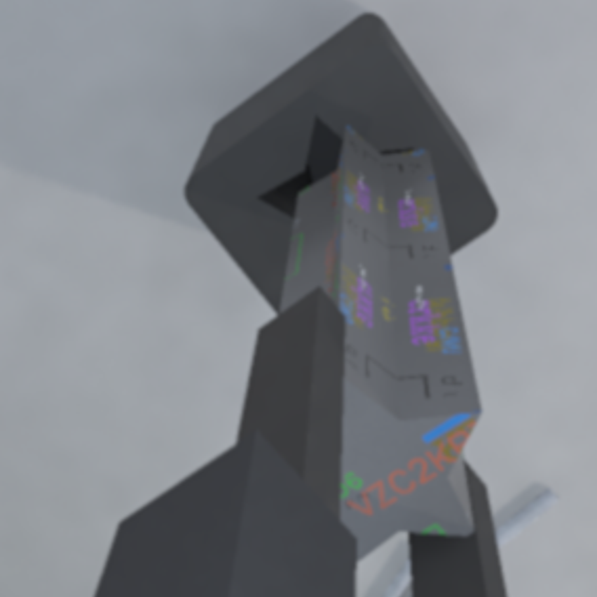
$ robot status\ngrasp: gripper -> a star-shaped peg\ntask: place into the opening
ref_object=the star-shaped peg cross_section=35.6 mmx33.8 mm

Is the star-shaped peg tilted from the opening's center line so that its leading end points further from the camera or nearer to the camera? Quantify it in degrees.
Nearer, 2°
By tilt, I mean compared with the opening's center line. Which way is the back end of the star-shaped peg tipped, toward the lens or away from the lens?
Away from the lens
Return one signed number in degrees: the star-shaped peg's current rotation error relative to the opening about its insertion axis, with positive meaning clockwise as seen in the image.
-2
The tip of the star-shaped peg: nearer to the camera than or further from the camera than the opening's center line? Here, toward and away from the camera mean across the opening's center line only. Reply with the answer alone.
Nearer
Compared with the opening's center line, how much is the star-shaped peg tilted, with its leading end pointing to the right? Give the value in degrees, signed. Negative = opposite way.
1
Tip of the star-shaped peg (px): (370, 192)
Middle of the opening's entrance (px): (343, 198)
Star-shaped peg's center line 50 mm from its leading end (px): (372, 263)
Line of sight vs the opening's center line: 16°
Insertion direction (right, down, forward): [-0.02, -0.43, 0.90]
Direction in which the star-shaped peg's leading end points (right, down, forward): [0.00, -0.46, 0.89]
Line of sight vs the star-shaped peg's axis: 18°
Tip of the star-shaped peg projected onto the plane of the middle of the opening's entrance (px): (369, 184)
